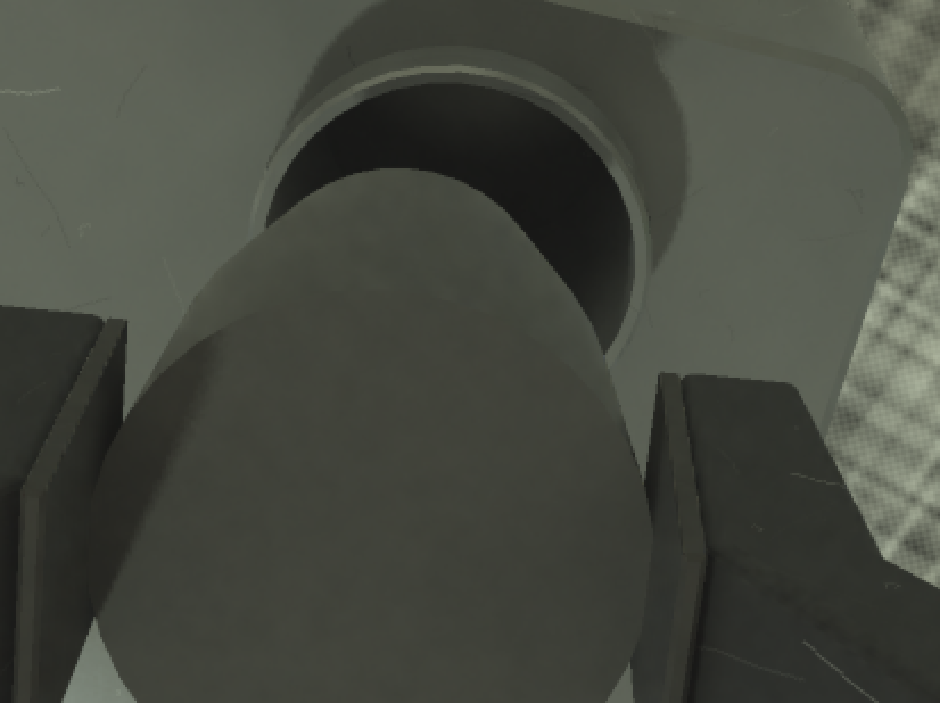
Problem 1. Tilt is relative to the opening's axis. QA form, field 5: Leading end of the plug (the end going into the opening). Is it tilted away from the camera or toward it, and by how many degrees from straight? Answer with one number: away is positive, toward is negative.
5.0°
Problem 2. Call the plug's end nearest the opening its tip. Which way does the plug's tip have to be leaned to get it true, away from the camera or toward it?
Toward
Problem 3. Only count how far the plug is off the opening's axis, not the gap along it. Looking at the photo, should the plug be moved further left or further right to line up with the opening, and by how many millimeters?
Further right, 3 mm
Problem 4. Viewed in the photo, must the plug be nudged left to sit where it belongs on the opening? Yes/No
No
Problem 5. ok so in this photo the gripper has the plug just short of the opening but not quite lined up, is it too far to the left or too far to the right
too far to the left
